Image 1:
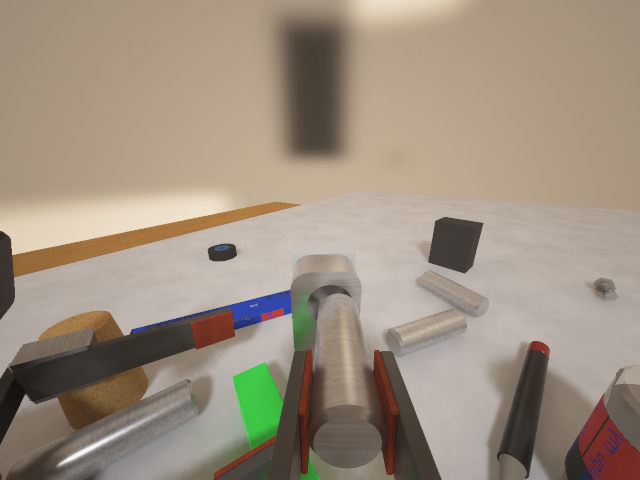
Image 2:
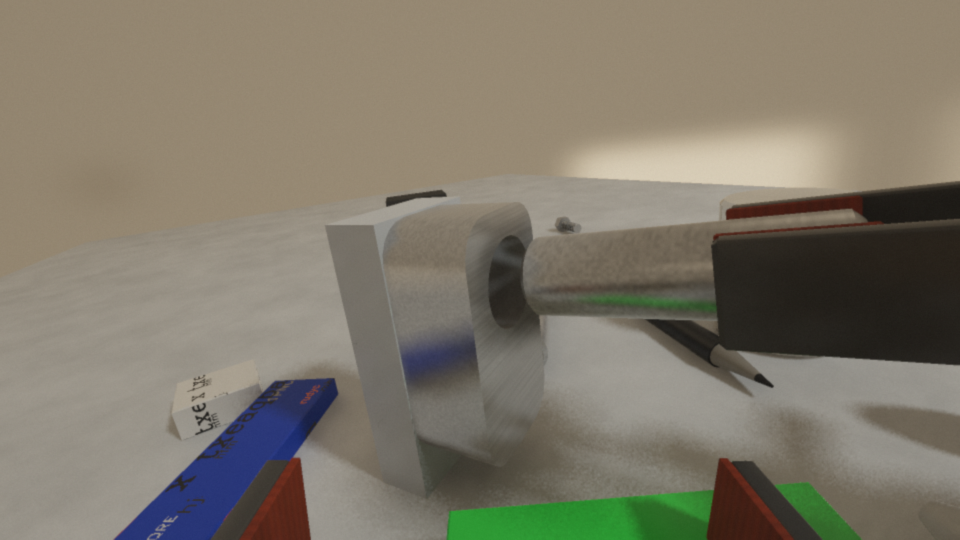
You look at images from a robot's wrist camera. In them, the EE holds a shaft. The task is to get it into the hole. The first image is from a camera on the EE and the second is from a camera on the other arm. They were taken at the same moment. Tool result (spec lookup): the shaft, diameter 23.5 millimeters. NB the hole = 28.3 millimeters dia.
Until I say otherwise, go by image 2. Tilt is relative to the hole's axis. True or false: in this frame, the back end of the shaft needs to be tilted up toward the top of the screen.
False
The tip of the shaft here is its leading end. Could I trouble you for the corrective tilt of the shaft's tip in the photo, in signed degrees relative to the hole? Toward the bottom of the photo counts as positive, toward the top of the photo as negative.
-4°
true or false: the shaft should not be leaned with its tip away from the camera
true
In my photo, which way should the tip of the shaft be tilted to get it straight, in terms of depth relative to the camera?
Toward the camera
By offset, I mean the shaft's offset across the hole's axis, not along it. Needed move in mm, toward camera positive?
3.8 mm
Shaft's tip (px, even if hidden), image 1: (338, 310)
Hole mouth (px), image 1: (329, 304)
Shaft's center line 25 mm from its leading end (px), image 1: (339, 336)
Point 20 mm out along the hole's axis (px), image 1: (332, 326)
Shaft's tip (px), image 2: (536, 276)
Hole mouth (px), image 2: (510, 282)
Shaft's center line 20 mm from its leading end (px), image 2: (601, 274)
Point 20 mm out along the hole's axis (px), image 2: (575, 286)
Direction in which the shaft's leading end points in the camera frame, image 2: [-0.81, 0.03, 0.59]
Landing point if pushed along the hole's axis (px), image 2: (516, 275)
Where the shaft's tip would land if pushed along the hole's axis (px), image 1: (336, 303)
